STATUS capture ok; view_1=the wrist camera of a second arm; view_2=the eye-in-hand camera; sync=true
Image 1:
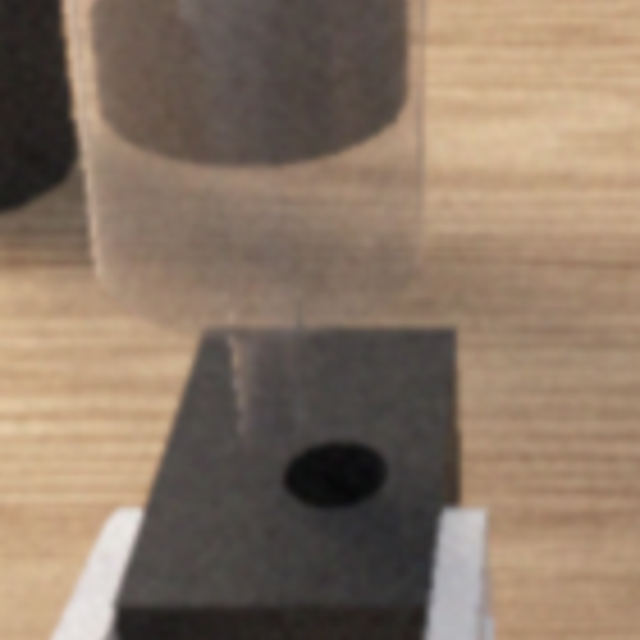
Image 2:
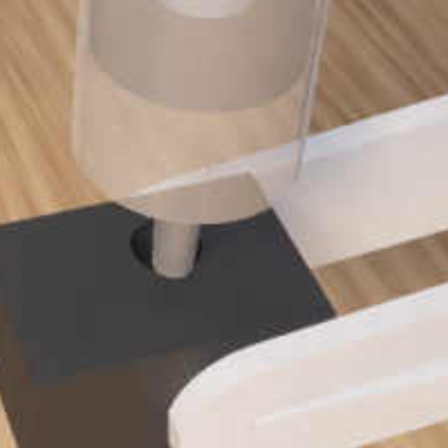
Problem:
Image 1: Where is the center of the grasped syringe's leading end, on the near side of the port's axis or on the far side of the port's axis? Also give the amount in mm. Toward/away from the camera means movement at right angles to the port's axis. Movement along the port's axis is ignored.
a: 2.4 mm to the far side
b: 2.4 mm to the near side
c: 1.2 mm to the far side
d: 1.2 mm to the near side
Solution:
a
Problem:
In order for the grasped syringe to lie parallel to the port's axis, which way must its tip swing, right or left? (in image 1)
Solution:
right
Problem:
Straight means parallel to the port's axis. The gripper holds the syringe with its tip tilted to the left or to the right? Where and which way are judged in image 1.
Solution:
The tip is tilted to the left.
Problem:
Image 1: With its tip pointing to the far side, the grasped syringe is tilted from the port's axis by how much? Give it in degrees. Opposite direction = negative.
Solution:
1
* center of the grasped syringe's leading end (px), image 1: [270, 430]
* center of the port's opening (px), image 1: [335, 474]
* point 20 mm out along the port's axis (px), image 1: [316, 241]
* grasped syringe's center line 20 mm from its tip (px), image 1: [259, 196]
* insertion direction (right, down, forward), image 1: [0.00, 0.88, 0.47]
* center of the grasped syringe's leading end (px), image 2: [172, 263]
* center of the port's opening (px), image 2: [166, 245]
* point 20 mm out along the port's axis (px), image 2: [183, 106]
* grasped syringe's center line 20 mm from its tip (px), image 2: [189, 111]
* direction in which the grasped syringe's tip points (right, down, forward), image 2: [-0.02, 0.83, 0.56]
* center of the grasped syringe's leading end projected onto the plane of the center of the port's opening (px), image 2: [170, 282]
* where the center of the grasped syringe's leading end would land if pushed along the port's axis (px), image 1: [273, 461]
